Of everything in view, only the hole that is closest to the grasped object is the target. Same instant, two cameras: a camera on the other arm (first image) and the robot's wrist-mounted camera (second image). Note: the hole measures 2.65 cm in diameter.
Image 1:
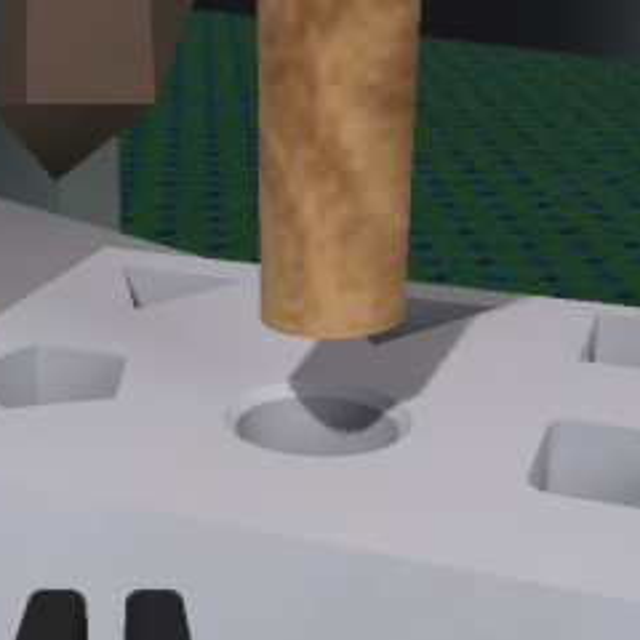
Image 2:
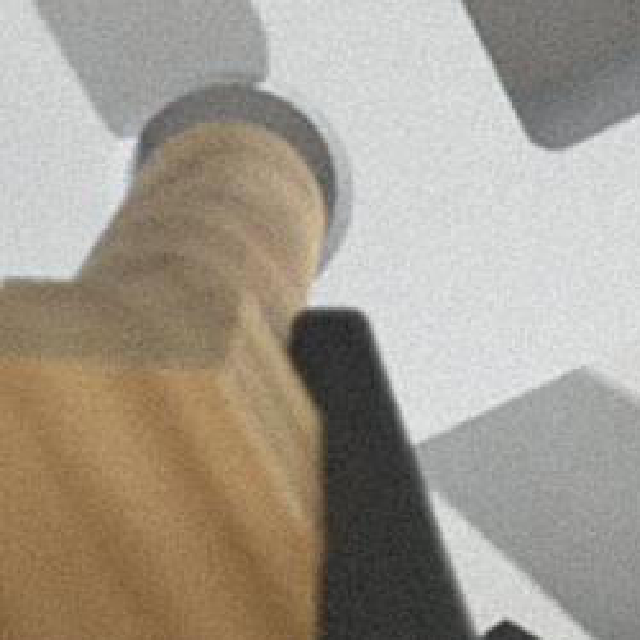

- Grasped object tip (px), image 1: [331, 316]
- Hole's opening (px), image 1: [317, 416]
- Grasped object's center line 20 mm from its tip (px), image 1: [334, 182]
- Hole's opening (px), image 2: [229, 194]
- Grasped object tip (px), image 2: [226, 217]
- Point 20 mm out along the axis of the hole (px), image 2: [222, 237]
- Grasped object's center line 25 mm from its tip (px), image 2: [201, 281]
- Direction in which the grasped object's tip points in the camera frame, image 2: [0.11, -0.35, 0.93]
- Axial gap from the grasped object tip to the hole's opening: 16.4 mm
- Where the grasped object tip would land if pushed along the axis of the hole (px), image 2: [232, 183]
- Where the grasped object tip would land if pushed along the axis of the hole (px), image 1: [324, 414]

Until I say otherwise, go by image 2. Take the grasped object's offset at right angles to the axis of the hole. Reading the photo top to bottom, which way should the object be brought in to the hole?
Toward the bottom

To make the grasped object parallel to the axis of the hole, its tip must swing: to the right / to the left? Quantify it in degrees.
3° left
